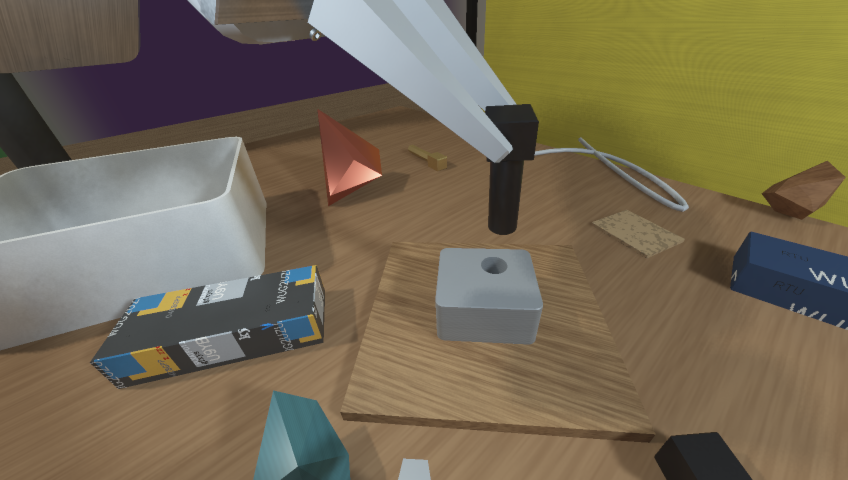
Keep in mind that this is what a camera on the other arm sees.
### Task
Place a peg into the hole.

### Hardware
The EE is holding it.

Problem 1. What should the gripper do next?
Tilt the peg's back end 5.2° away from the camera, pivoting on its tip. Shift the peg 2.2 mm left and 5.1 mm away from the camera. Then push it straight in.
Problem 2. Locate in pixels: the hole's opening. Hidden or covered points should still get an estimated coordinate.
(494, 265)
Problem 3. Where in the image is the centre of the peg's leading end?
(502, 227)
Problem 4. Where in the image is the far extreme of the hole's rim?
(494, 256)
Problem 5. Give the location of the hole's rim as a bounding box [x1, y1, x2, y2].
[480, 256, 507, 274]
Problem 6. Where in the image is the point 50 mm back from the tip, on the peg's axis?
(509, 127)
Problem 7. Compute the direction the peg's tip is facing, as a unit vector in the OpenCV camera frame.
[0.08, 0.77, 0.63]
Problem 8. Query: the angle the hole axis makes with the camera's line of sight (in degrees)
49.5°
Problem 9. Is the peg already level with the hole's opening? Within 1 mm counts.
no
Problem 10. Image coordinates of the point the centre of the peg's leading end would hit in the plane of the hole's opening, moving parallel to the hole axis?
(497, 271)
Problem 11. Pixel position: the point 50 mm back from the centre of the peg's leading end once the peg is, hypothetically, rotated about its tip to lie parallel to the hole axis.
(512, 123)
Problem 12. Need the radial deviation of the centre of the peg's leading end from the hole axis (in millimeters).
5.5 mm
